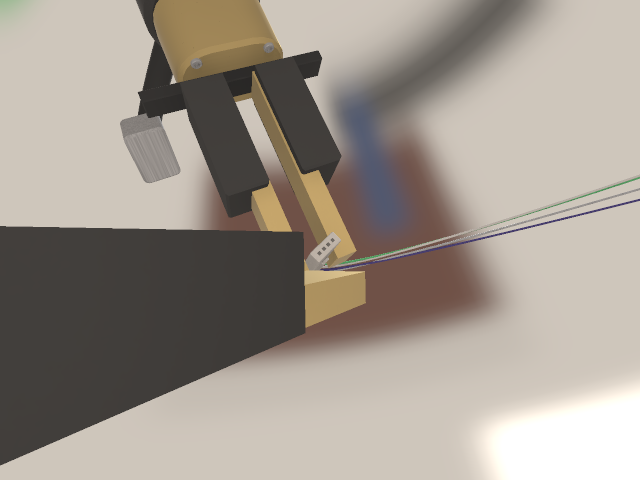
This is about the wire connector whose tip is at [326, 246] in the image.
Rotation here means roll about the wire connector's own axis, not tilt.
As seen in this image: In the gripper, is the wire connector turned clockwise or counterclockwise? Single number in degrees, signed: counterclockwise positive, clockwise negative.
22
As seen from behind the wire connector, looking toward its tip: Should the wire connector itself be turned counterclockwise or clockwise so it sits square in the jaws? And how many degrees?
counterclockwise, 22 deg
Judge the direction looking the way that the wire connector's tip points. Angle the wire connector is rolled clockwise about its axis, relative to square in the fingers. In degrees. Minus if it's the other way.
22
